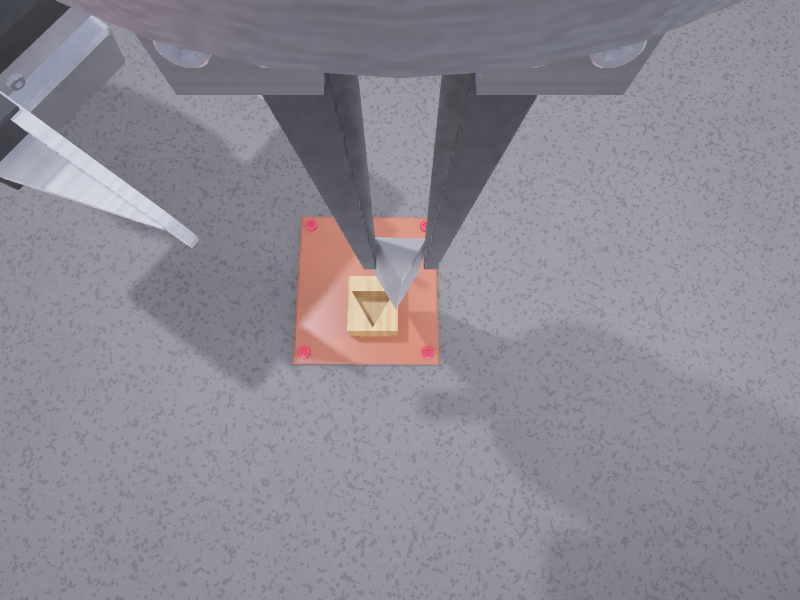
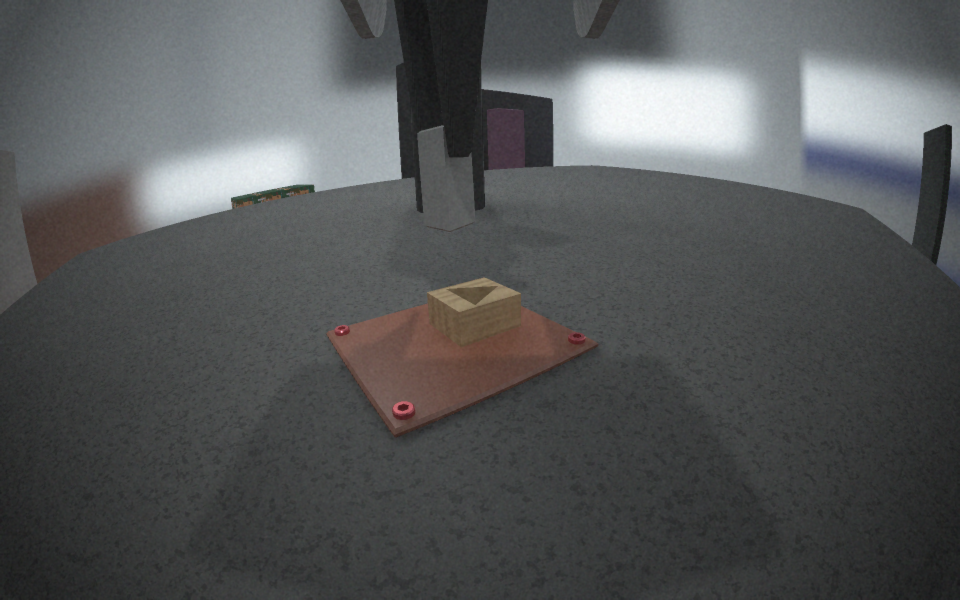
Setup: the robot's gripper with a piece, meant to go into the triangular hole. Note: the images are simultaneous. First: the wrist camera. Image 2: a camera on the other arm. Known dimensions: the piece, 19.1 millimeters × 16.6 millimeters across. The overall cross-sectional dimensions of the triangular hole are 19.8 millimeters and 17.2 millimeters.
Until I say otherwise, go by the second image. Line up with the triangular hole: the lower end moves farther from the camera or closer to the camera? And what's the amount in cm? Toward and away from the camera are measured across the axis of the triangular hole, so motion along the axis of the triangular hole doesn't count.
0.8 cm closer
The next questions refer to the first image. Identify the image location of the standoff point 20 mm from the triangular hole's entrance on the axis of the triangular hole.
(371, 290)
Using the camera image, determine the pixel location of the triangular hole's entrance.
(373, 303)
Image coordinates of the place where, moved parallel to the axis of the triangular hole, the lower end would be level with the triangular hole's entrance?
(395, 298)
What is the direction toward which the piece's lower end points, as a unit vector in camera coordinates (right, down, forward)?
[-0.06, 0.26, 0.96]
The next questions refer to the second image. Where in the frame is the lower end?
(450, 227)
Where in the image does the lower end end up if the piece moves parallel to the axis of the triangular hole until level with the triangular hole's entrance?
(453, 286)
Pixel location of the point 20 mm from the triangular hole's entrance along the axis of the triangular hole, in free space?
(470, 238)
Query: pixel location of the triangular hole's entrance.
(473, 292)
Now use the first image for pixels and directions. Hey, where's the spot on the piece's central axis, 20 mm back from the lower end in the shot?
(398, 268)
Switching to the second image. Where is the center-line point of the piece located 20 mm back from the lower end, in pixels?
(446, 172)
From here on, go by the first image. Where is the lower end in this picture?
(395, 284)
